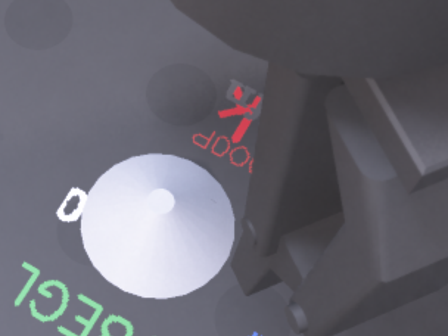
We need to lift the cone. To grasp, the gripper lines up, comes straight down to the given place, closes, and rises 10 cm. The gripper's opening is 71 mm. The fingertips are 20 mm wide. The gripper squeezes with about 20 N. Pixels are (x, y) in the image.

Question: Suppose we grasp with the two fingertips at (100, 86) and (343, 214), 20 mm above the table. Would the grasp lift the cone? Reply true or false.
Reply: false
